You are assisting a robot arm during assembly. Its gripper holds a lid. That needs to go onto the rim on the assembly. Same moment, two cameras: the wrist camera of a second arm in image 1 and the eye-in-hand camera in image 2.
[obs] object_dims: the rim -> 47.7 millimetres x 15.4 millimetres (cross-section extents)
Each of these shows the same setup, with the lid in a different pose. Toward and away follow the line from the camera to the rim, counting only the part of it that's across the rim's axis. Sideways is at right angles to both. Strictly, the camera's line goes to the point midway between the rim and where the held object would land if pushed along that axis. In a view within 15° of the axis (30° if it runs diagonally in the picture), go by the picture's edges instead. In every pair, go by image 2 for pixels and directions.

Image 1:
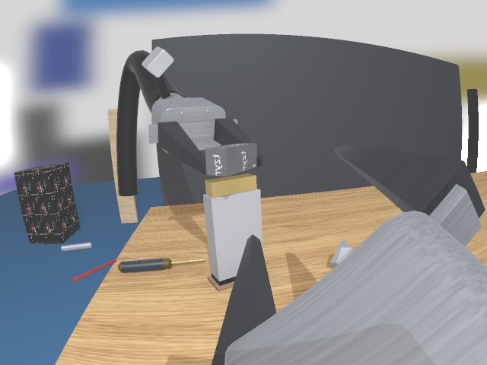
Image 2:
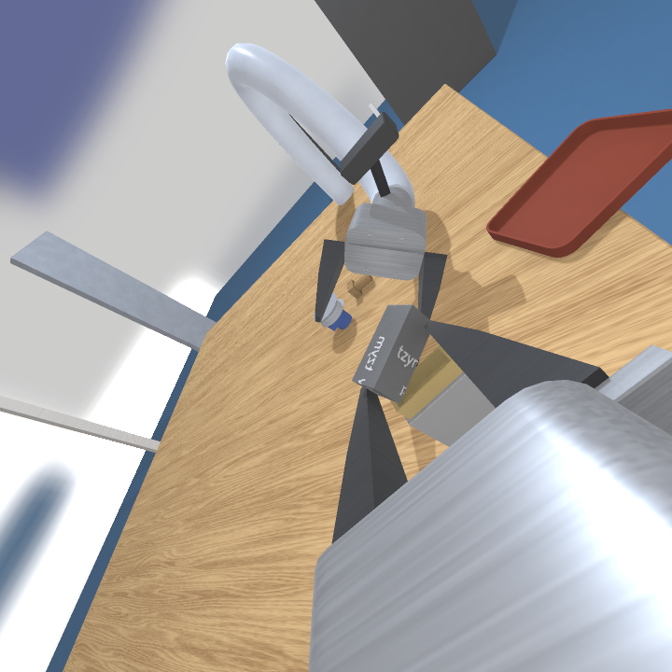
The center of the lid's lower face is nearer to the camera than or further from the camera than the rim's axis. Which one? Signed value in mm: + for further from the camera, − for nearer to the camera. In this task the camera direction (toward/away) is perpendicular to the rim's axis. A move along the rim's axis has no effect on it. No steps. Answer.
10
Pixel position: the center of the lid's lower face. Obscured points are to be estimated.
(405, 360)
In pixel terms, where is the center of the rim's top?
(418, 377)

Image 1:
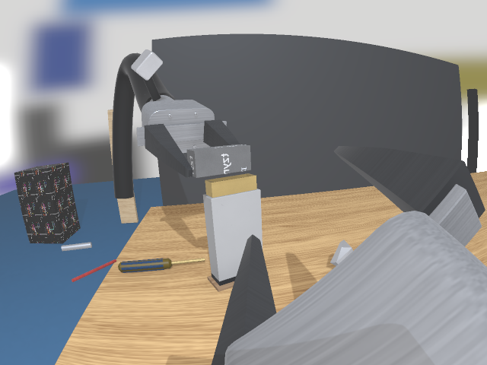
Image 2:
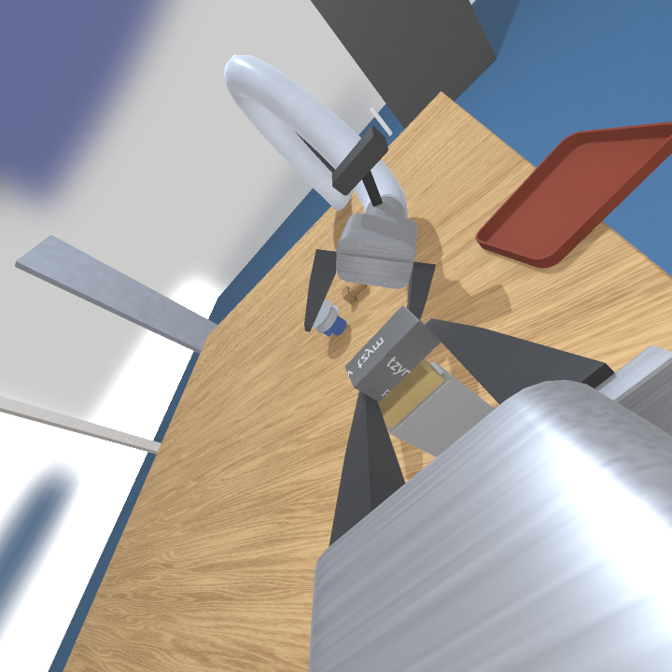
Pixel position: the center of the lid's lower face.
(402, 362)
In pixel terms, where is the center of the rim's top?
(398, 388)

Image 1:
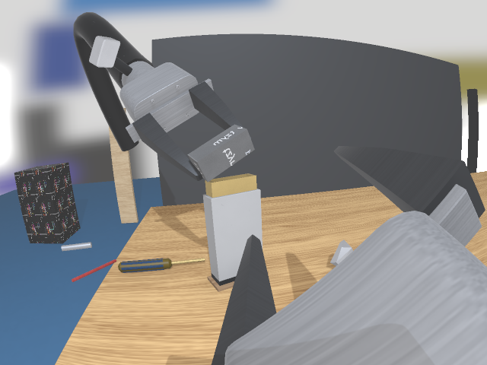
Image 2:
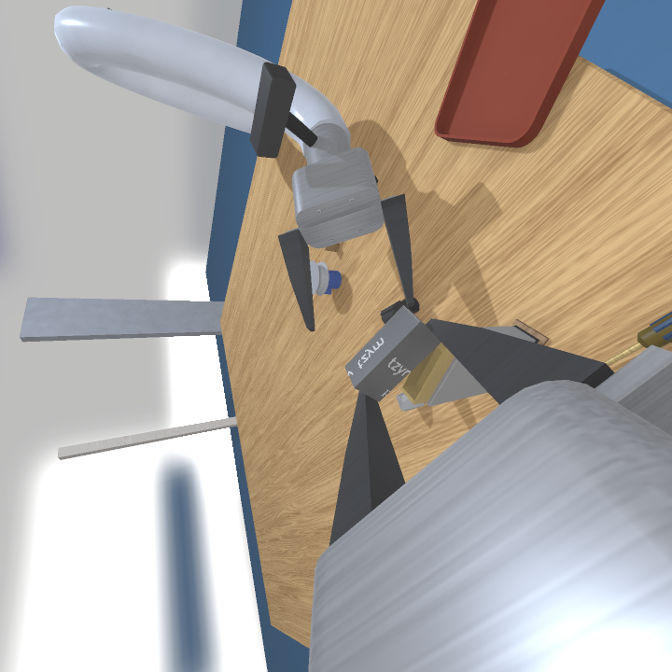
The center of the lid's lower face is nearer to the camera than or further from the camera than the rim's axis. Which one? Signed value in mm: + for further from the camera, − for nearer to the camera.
-1
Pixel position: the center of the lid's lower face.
(402, 362)
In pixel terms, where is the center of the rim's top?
(420, 370)

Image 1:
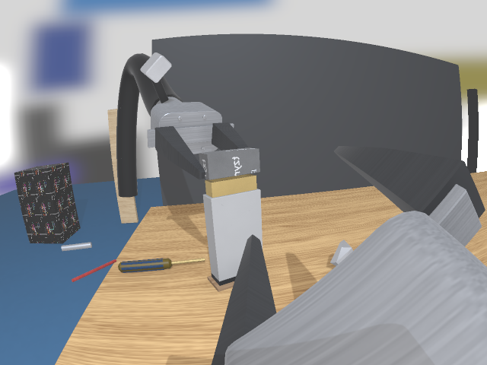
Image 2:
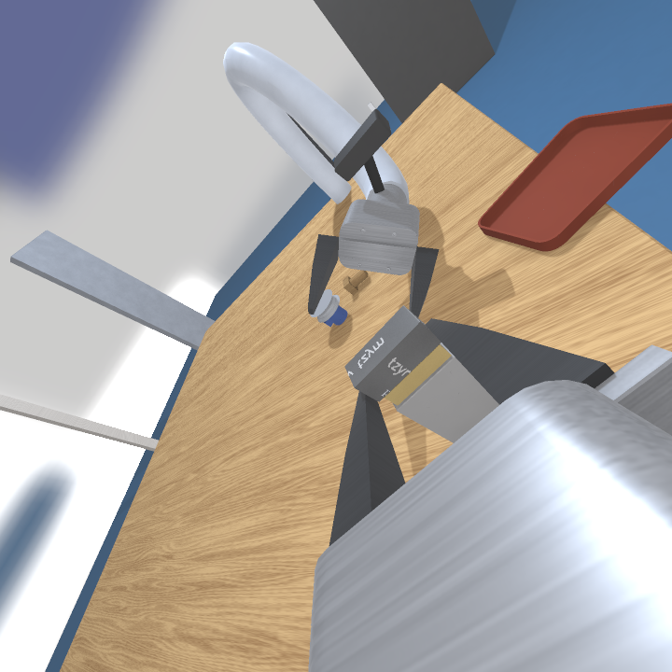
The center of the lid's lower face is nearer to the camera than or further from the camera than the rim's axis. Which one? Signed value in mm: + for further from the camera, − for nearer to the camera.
0
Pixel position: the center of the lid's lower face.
(402, 362)
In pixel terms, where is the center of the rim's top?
(405, 364)

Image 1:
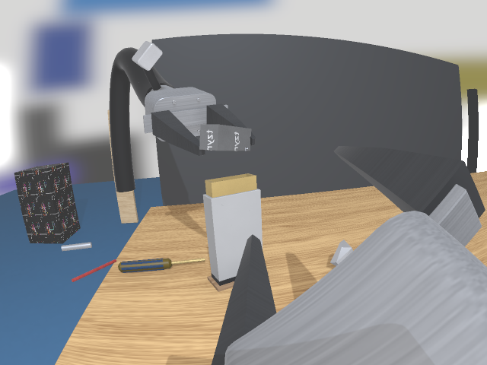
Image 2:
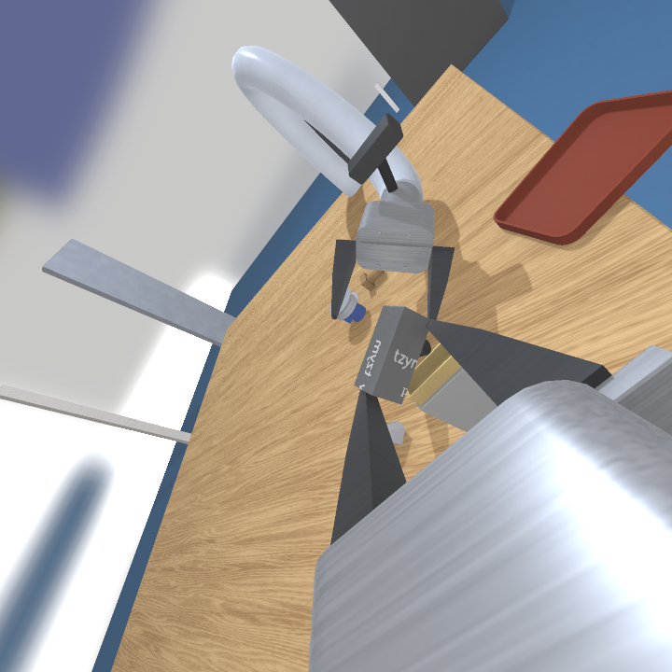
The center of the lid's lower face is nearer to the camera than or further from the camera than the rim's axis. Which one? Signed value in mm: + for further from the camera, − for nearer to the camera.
-6
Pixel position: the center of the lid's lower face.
(406, 359)
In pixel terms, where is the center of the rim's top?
(427, 368)
